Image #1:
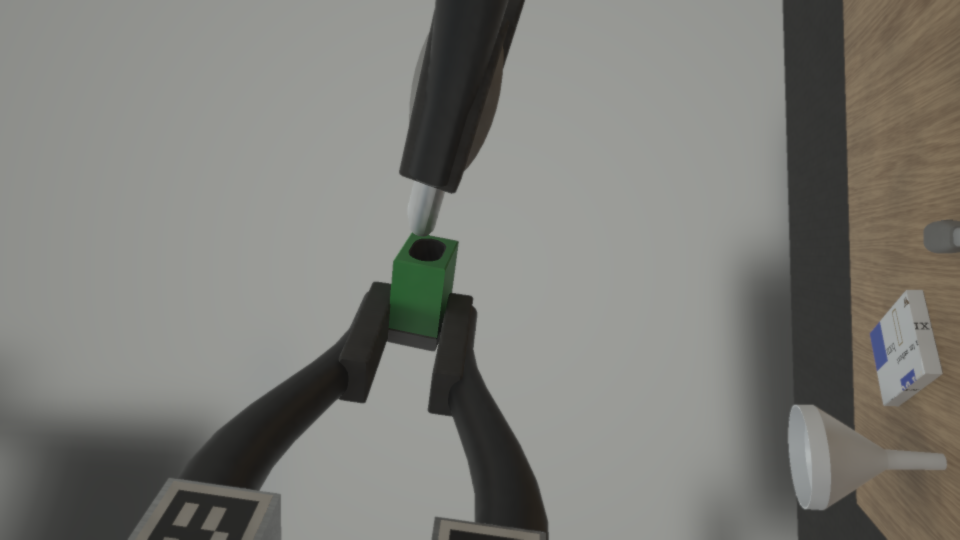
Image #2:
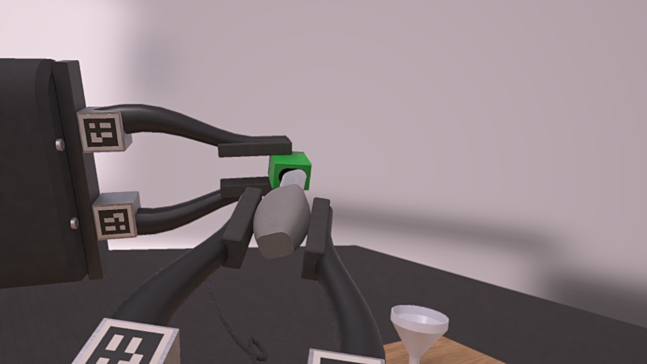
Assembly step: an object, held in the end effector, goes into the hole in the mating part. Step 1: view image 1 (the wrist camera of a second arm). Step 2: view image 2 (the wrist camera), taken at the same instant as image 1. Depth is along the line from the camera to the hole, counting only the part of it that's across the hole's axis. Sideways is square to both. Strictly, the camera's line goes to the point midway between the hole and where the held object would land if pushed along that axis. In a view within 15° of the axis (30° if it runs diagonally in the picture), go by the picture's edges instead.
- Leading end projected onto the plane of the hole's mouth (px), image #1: (417, 247)
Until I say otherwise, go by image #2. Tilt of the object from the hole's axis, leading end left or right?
Right
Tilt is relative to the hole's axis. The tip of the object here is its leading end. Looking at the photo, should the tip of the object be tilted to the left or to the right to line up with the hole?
To the left.
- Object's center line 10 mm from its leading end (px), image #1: (428, 191)
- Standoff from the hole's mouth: 6.4 mm
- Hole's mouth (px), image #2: (292, 176)
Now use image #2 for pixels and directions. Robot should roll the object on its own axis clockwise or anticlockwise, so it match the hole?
clockwise
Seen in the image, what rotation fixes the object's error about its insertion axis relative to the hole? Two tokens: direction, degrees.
clockwise 25
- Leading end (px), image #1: (419, 223)
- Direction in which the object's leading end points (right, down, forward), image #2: [0.06, -0.46, 0.89]
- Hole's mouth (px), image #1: (427, 249)
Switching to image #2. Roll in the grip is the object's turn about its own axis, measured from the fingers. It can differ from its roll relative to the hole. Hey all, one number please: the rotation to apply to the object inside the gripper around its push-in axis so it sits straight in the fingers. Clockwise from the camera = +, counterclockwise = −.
25°
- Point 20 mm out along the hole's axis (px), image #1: (435, 172)
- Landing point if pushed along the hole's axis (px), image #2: (292, 171)
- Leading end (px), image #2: (295, 175)
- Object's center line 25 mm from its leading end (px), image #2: (286, 204)
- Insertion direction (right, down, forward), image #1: [-0.13, 0.87, 0.47]
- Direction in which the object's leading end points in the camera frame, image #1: [-0.26, 0.68, 0.68]
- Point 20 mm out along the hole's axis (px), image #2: (299, 191)
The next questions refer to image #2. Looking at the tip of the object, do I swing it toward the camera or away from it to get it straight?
Away
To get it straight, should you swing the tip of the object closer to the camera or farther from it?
farther
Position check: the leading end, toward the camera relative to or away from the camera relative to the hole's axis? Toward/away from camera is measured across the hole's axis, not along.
Toward
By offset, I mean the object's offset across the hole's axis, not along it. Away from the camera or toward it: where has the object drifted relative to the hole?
Toward it
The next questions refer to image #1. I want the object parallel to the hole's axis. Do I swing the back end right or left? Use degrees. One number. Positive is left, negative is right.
7
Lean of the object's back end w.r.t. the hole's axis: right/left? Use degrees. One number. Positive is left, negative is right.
-7
